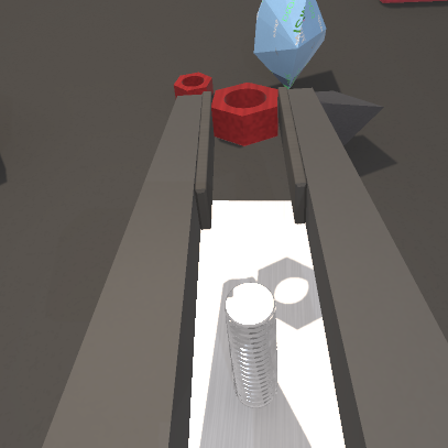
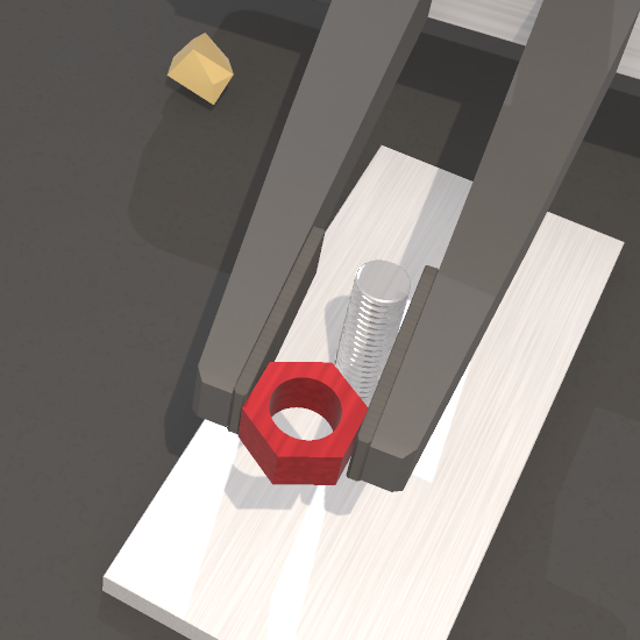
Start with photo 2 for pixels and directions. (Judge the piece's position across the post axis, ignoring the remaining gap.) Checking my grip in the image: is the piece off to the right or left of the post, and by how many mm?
Left, 6.9 mm

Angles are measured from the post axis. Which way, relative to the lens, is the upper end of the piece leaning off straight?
Toward the lens

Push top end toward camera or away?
away

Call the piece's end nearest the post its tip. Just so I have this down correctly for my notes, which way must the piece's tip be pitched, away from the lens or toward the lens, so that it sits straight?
Toward

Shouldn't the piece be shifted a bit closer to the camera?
No

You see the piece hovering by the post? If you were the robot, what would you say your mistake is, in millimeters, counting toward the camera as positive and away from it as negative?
+43.7 mm
